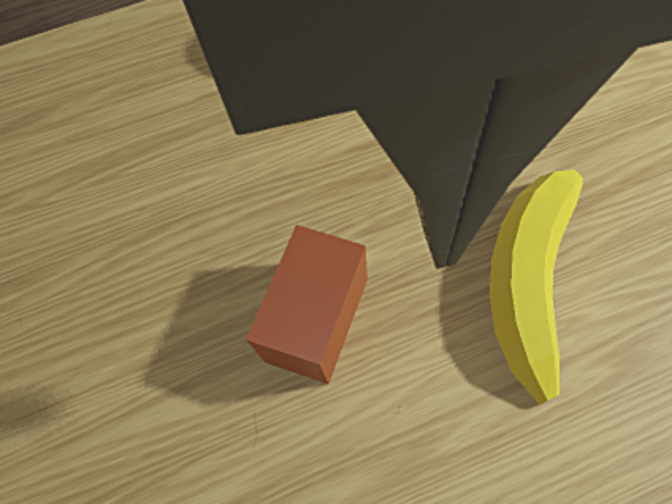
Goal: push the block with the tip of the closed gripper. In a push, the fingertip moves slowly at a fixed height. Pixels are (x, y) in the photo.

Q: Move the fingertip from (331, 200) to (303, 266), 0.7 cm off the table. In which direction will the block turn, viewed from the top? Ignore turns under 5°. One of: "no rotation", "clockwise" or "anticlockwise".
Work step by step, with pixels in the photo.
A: In the photo, it goes mostly down.
The center of mass is at (313, 306). Projected to the push's height, it's at (316, 316).
The push's line passes left of the center of mass.
Pushing down, left of the center of mass, turns it counterclockwise.
Answer: anticlockwise
